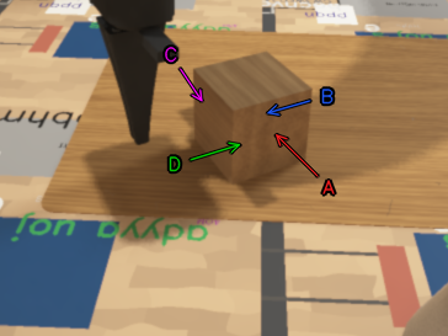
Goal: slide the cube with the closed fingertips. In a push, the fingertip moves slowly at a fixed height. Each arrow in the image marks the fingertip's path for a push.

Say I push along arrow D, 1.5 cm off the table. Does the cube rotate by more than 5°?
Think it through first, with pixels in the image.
The push goes from (190, 159) to (239, 144).
In the image, it goes mostly right.
The center of mass is at (250, 114). Projected to the push's height, it's at (249, 127).
The push's line passes below the center of mass.
Pushing right, below the center of mass, turns it counterclockwise.
Answer: Yes.
